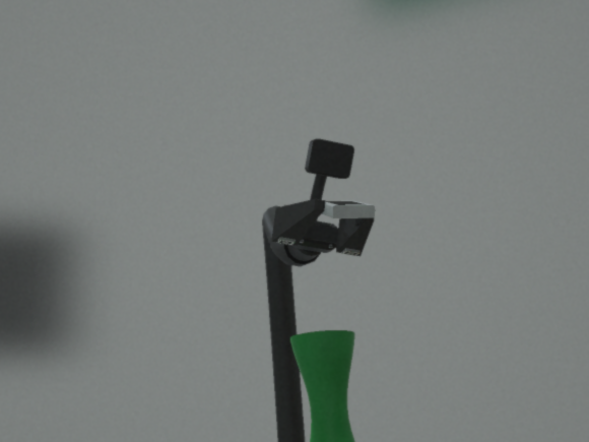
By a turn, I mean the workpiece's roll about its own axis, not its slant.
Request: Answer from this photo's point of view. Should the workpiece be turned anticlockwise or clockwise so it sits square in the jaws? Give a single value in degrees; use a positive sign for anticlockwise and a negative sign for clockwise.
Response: -11

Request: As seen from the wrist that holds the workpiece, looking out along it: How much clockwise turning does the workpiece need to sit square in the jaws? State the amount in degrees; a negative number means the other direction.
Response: -11

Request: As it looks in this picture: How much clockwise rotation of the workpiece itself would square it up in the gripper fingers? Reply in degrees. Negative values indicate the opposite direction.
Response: 11
